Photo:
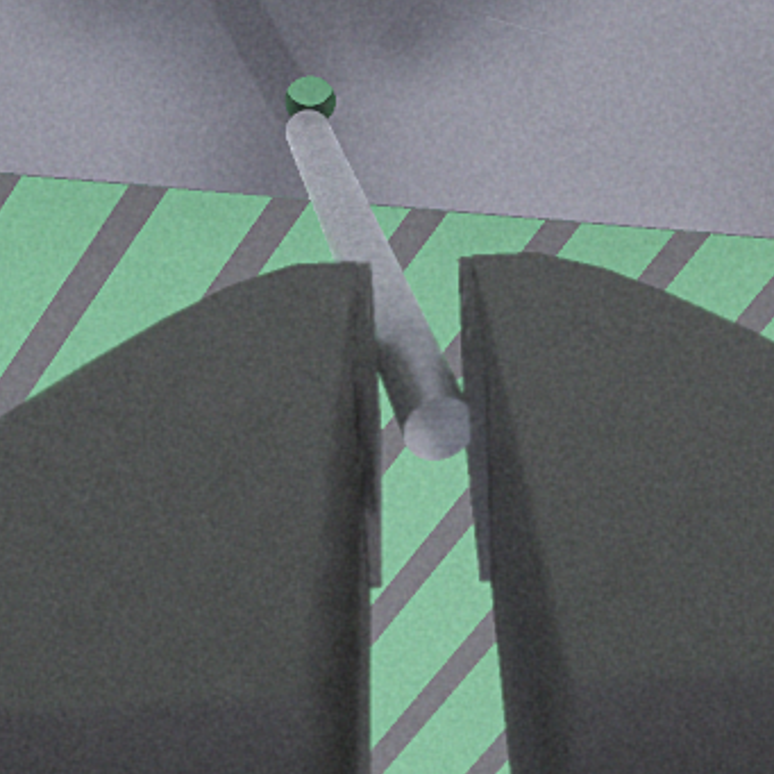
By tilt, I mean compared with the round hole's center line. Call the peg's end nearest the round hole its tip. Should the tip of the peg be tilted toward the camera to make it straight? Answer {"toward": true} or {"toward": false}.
{"toward": false}
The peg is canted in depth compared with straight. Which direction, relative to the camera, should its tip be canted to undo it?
Away from the camera
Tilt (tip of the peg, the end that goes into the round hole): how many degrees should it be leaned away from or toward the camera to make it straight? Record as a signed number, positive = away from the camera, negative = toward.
2°
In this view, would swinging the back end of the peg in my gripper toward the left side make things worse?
No
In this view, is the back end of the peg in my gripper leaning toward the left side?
No
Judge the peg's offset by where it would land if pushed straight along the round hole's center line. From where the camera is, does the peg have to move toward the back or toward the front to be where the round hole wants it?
front
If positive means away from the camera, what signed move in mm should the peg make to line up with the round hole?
-3 mm
